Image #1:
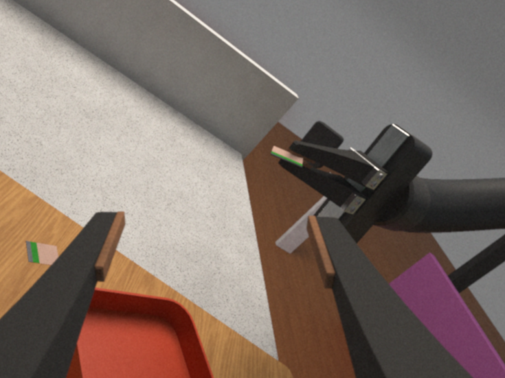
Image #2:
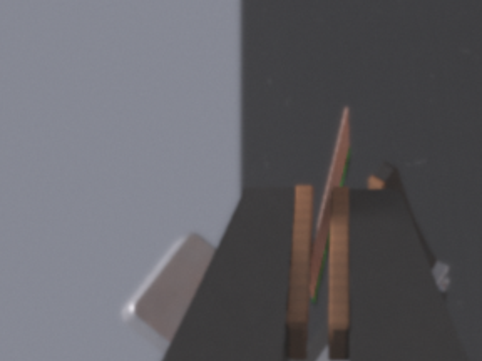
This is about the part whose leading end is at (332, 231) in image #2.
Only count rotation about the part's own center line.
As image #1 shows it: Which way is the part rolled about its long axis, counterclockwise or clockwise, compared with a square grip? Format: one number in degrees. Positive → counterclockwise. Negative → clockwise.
12
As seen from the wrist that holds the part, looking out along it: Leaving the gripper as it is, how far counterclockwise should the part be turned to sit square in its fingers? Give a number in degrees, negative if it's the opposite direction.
12
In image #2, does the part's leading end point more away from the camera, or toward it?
away
